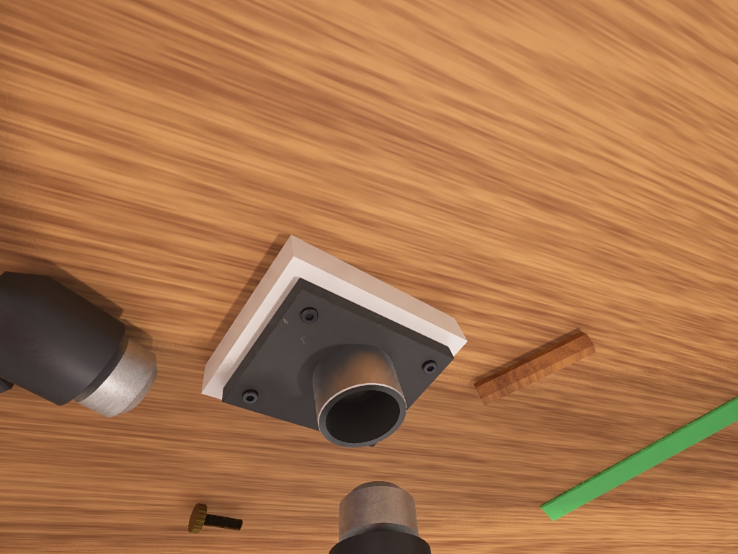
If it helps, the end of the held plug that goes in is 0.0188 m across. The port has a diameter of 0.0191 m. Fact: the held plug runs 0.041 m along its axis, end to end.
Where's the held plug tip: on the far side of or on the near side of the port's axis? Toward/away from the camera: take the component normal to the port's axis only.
far side

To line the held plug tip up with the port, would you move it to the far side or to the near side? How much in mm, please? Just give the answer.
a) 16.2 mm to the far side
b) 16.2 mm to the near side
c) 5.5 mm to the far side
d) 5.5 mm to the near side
b

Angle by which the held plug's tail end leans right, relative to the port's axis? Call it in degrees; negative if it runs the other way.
-9

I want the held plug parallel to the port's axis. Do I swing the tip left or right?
left

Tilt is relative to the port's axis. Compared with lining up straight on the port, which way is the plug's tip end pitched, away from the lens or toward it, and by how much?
Toward the lens, 4°

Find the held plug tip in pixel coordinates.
[376, 494]

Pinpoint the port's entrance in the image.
[363, 417]

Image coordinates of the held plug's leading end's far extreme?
[379, 507]

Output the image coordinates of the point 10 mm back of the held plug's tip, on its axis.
[378, 536]

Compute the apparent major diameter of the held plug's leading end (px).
52

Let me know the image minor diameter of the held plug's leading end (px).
26

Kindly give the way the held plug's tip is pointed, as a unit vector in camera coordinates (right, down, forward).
[-0.05, -0.60, 0.80]

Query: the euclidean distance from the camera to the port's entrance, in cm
12.2 cm

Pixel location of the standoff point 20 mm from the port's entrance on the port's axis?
[380, 489]

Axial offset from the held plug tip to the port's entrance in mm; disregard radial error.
11.1 mm

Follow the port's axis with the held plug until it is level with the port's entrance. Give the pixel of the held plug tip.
[368, 457]
